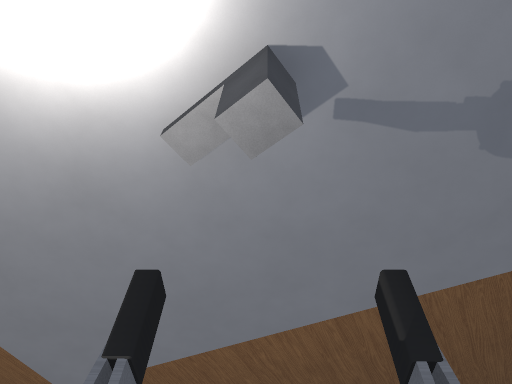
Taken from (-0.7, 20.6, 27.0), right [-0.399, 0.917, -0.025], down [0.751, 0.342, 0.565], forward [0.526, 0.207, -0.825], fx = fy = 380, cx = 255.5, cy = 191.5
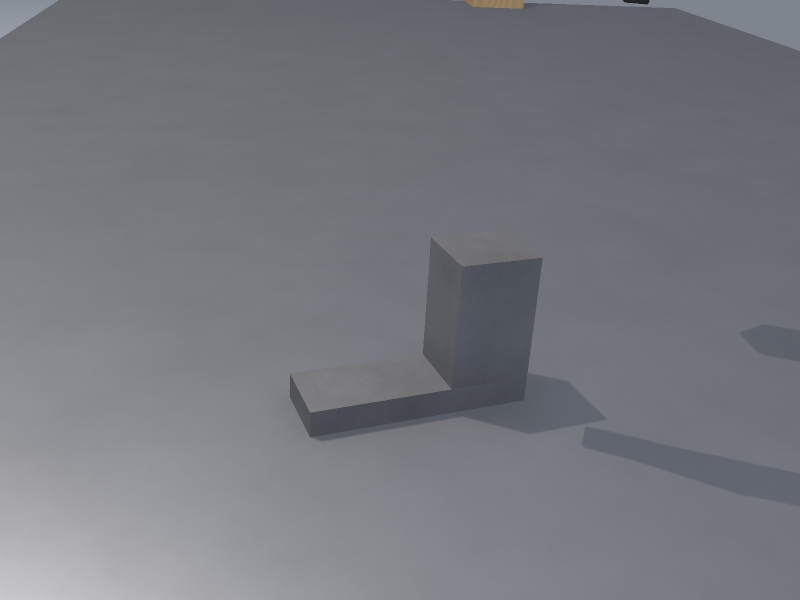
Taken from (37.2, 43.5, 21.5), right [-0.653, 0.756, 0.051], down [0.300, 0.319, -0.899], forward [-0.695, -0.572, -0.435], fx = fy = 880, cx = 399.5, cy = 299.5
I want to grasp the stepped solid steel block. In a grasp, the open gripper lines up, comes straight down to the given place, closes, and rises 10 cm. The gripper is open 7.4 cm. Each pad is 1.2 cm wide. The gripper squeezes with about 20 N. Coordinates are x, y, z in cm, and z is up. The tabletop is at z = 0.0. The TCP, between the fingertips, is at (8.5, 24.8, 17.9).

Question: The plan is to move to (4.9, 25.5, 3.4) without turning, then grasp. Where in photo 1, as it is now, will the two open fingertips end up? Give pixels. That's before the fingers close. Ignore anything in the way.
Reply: (242, 72) and (363, 70)

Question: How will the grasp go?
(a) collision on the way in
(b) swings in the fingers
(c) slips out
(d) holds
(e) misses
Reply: a
